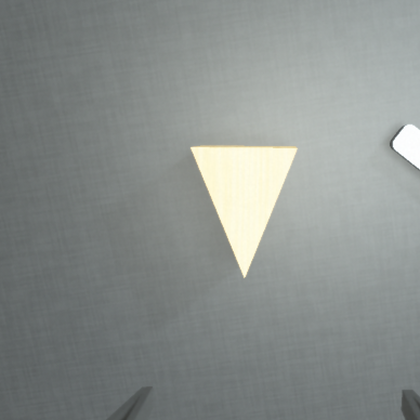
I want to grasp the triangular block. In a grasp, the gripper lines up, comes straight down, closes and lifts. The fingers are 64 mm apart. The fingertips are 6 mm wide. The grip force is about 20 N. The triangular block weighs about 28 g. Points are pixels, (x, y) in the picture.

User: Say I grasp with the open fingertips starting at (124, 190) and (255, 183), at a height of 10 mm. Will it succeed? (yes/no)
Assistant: no
